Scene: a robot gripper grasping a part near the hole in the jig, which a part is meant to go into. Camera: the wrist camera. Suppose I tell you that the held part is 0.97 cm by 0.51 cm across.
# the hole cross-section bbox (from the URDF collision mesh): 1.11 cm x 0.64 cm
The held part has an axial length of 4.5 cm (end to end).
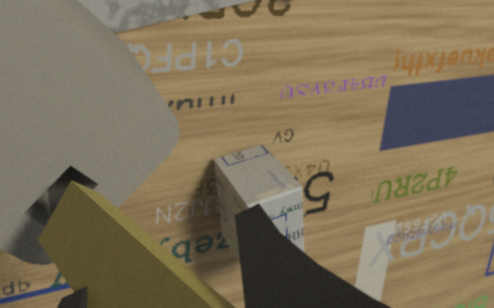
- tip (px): (68, 215)
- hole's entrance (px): (61, 198)
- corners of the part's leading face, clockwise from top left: (71, 180), (98, 192), (66, 249), (37, 239)
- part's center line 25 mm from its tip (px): (136, 288)
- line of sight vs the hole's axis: 34.1°
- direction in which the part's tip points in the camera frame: [-0.57, -0.08, 0.82]
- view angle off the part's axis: 27.6°
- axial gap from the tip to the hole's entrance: 8.3 mm
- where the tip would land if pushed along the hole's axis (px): (63, 186)
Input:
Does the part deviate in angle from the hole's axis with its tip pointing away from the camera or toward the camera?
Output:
away
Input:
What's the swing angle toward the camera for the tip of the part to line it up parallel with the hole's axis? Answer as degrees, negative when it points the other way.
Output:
11.5
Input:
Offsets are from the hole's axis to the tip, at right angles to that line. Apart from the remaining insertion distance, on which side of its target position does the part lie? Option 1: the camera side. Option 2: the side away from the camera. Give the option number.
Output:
1
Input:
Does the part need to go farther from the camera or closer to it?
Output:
Farther from the camera, by 2.3 mm.
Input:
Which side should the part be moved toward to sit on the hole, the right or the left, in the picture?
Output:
left
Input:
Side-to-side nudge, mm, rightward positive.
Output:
-0.6 mm
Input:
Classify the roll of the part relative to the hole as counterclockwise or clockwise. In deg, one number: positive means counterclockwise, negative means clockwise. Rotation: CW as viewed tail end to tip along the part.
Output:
8.9
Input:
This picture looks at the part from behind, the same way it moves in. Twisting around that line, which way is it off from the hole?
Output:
Counterclockwise.
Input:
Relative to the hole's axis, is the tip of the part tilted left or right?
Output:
left
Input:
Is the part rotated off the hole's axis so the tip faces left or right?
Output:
left
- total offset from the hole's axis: 2.4 mm
